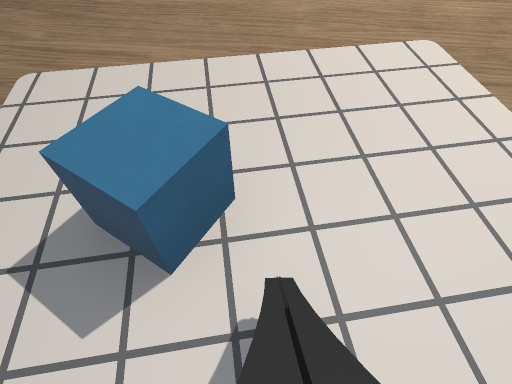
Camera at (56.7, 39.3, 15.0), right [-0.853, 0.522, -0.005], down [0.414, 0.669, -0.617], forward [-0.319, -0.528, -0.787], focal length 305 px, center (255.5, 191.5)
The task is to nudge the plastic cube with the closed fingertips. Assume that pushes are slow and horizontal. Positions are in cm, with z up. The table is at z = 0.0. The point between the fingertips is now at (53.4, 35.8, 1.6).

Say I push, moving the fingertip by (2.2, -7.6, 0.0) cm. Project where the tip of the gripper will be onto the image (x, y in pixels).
(167, 199)

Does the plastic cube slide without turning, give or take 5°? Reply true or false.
true

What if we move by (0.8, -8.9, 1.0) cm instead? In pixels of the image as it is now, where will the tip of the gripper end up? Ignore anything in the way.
(178, 161)
